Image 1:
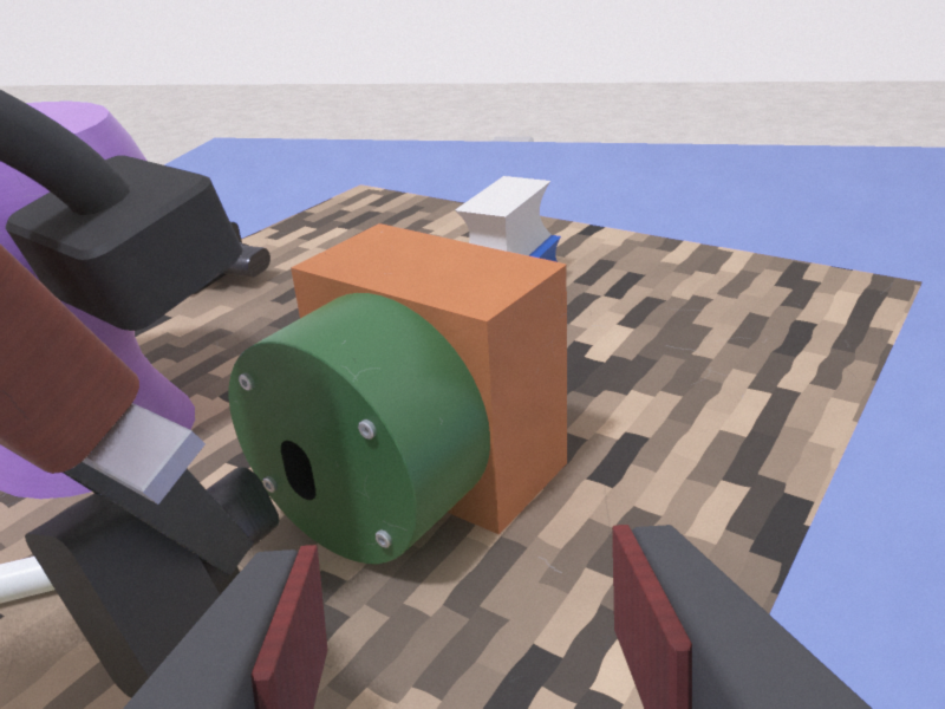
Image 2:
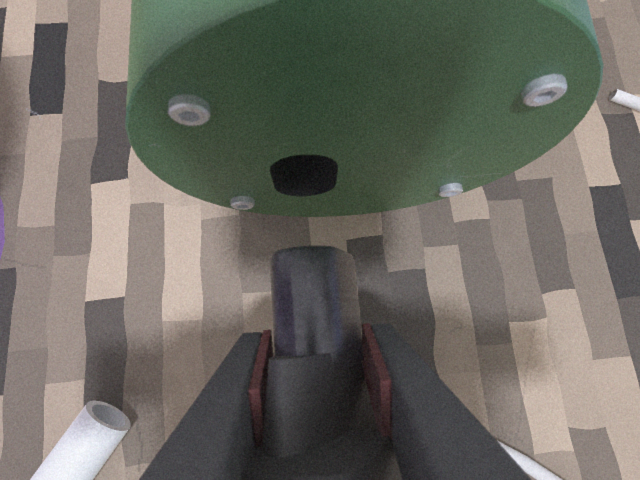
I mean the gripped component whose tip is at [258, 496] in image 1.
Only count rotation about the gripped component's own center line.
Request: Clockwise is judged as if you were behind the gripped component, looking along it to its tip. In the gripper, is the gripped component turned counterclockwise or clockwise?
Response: Counterclockwise

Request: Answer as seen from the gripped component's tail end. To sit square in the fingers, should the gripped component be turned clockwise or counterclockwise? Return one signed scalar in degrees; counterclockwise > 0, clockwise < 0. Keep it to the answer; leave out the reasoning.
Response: -22

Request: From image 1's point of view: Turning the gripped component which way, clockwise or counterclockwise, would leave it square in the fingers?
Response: Clockwise

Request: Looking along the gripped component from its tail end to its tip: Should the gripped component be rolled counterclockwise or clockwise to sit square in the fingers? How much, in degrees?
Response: Clockwise, 22°
